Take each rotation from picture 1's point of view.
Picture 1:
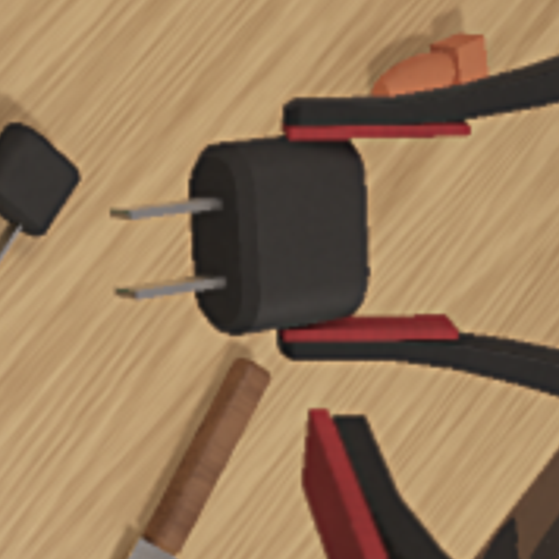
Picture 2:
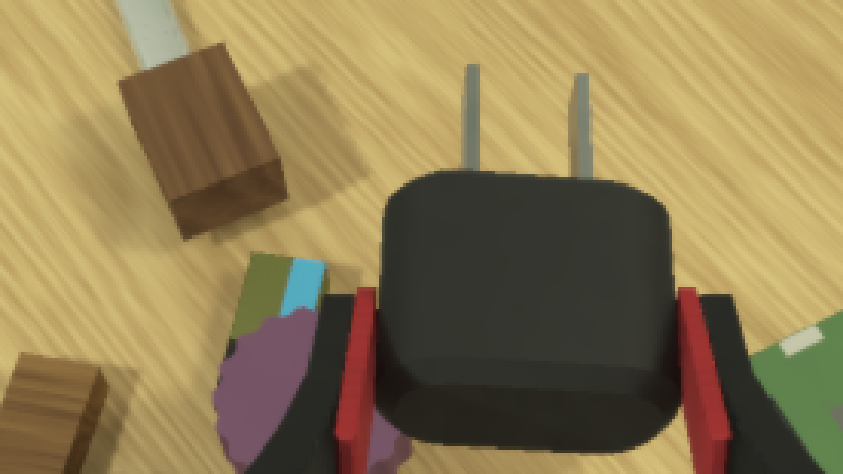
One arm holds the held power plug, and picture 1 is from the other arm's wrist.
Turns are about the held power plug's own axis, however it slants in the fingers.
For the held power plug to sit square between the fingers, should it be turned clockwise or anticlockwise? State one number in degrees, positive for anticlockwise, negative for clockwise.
-7

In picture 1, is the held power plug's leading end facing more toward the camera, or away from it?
toward
